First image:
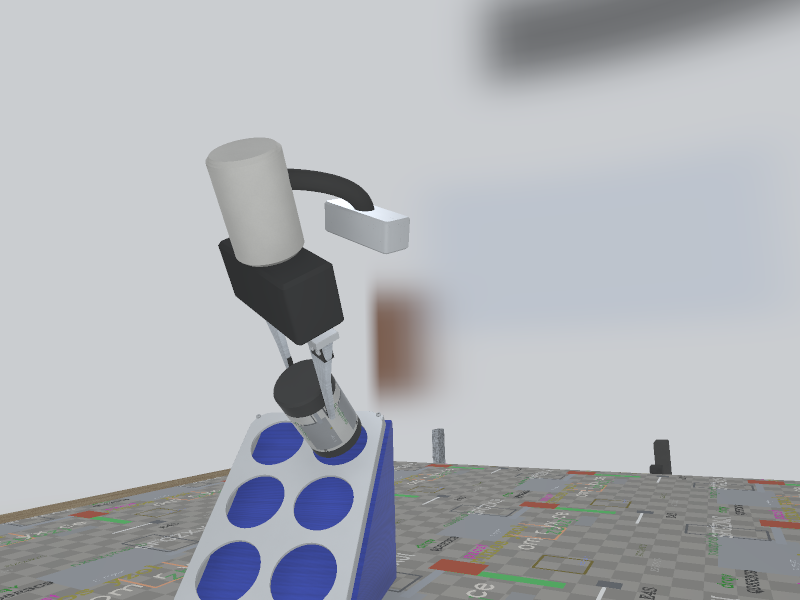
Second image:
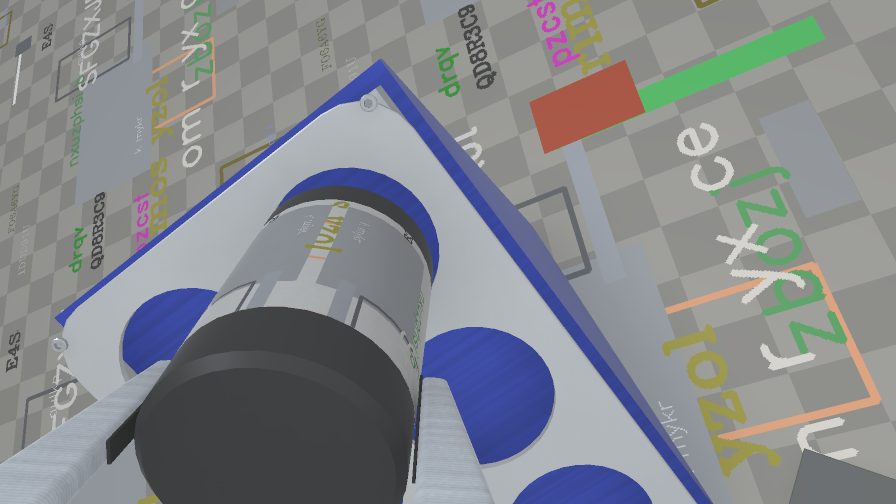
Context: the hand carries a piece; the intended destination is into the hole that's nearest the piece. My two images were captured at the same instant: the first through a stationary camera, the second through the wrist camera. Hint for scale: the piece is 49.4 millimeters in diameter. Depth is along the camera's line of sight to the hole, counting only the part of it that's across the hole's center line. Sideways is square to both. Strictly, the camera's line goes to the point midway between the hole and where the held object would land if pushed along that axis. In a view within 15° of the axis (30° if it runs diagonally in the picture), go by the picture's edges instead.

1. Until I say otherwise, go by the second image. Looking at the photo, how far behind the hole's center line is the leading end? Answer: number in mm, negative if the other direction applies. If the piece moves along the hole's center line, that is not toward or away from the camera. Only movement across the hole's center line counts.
+0.4
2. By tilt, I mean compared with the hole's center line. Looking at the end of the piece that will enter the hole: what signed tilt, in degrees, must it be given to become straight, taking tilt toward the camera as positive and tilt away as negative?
-9°
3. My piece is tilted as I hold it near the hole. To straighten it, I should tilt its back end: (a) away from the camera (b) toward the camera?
b
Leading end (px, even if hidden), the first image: (336,434)
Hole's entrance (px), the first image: (339,441)
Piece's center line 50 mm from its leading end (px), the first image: (314,401)
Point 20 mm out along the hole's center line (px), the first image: (334,427)
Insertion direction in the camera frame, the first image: [0.18, 0.79, 0.59]
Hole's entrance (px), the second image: (352,253)
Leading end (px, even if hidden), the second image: (346,264)
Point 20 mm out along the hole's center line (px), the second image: (342,276)
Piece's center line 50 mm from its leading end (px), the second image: (305,374)
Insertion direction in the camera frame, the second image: [0.01, -0.31, 0.95]
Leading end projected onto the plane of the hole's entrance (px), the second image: (351,254)
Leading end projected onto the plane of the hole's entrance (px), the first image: (339,441)
